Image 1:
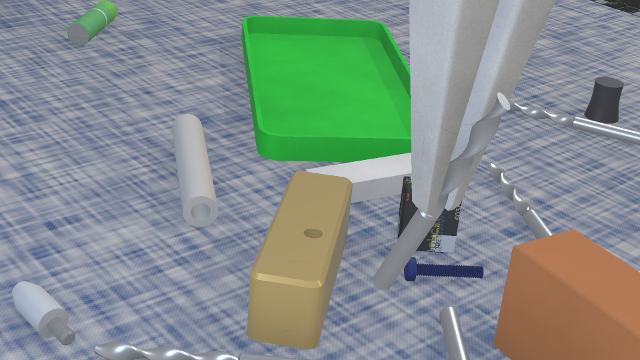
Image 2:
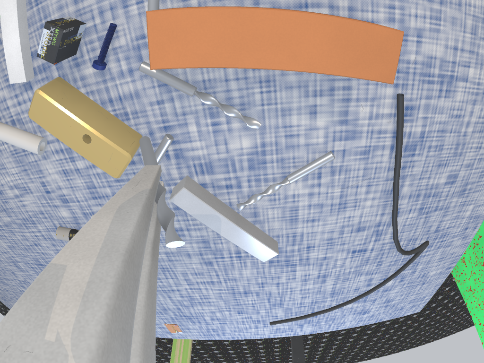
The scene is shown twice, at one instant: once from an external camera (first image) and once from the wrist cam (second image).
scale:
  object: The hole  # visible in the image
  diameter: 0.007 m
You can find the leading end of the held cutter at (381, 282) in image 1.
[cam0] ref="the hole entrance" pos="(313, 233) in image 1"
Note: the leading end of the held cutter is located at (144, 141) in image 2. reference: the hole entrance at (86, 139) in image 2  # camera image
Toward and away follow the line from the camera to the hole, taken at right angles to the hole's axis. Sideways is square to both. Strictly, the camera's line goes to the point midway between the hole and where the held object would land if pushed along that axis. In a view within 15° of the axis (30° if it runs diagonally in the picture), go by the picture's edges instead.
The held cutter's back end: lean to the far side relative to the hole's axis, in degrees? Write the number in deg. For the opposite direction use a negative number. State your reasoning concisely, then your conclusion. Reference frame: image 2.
Leading end at (144, 141)
50 mm back along its center line: (157, 186)
If it were straight, that would be at (113, 196)
The difference has a component of 27.8 px to the near side
At about 1.64 px/mm, that's 27.8 / 1.64 = 17.0 mm
Its back end leans asin(17.0 / 50) = 20° that way, so its leading end points to the far side
So: -20
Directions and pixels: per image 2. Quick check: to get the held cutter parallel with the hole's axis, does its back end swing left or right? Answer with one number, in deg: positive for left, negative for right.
14
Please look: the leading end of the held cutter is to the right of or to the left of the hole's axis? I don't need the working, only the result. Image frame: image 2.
right
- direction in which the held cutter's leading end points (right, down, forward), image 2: [-0.41, -0.51, 0.76]
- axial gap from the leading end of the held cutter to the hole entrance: 4.5 mm
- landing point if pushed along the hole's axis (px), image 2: (147, 137)
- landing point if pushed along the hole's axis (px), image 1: (379, 294)
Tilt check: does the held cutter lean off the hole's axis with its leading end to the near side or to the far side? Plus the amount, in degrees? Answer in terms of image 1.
far side, 18 deg
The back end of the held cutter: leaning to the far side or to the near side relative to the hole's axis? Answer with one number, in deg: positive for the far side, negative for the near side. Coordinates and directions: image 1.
-18
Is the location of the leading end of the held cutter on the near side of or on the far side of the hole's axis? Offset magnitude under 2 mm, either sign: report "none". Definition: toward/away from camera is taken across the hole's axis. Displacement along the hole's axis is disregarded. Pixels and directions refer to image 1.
near side
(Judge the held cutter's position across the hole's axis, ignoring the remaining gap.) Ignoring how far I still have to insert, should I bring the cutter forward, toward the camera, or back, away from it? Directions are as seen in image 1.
I should bring it back.
